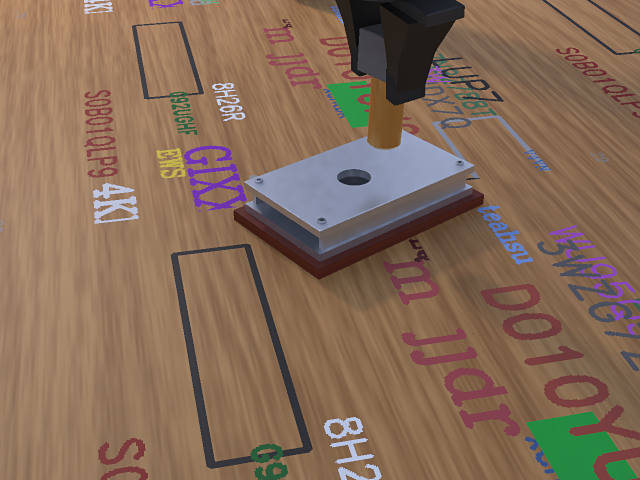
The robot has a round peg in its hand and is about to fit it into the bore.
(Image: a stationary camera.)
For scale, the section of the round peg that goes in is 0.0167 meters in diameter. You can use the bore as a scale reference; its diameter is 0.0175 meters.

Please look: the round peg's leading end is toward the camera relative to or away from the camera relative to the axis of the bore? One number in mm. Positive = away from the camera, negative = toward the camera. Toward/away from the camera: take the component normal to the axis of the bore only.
-1
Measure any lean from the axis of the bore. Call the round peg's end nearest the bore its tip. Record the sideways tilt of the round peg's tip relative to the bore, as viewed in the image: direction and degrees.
Left, 2°
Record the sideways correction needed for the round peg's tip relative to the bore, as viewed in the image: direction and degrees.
Right, 2°
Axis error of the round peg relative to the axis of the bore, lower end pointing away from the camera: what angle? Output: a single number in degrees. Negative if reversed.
-2
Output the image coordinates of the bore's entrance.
(354, 177)
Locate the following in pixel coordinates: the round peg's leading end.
(383, 144)
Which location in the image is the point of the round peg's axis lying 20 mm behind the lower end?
(386, 106)
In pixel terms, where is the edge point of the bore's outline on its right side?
(371, 177)
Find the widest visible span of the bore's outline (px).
34 px
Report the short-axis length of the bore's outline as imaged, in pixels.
16 px
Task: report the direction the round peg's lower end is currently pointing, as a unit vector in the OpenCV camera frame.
[-0.04, 0.87, 0.50]
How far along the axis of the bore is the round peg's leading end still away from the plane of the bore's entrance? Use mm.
19 mm
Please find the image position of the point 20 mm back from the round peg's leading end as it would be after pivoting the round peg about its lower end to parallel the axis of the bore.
(385, 106)
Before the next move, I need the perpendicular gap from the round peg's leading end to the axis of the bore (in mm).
14 mm
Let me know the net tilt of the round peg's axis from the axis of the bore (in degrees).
3°
